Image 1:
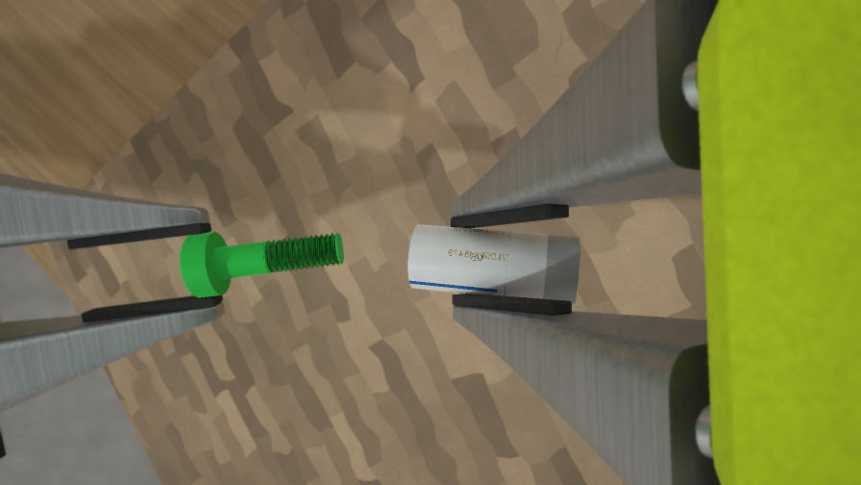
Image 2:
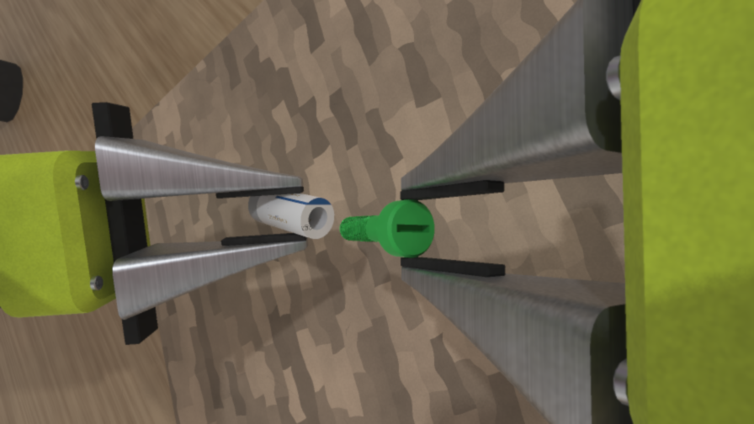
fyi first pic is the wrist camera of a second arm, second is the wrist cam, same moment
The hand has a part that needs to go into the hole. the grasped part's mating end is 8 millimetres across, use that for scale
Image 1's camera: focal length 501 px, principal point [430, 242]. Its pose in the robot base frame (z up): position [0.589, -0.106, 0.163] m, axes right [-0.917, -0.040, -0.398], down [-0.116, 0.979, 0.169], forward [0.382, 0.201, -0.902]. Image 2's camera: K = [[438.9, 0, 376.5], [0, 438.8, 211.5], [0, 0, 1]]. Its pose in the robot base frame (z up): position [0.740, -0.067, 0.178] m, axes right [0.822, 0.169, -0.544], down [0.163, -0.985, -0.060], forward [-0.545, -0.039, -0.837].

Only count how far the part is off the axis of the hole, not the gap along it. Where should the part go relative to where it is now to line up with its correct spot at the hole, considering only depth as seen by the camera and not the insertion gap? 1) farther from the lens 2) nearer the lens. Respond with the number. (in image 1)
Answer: 1

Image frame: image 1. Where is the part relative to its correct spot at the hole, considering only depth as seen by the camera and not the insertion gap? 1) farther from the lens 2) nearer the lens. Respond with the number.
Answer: 2

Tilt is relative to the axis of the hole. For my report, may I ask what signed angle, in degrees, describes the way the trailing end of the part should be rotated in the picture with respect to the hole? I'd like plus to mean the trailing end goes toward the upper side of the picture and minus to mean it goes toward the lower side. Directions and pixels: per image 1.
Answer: +12°

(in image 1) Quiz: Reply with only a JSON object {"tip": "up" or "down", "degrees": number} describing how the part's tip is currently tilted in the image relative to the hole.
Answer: {"tip": "up", "degrees": 12}

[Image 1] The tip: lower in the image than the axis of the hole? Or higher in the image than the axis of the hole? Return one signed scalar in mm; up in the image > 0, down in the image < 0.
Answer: 0.3

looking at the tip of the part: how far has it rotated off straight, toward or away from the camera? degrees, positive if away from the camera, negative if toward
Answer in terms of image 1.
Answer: +13°

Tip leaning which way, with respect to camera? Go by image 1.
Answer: Away from the camera.
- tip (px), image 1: [340, 248]
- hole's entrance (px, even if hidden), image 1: [416, 256]
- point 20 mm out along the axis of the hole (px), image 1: [336, 249]
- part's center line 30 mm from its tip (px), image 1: [216, 263]
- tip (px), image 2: [349, 228]
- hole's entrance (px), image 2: [318, 218]
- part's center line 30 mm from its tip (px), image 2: [401, 228]
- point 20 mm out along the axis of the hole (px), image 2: [355, 228]
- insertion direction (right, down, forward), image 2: [-0.70, -0.15, 0.69]
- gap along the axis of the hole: 18.5 mm
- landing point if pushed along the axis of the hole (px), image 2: [315, 219]
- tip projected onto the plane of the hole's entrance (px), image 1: [415, 254]
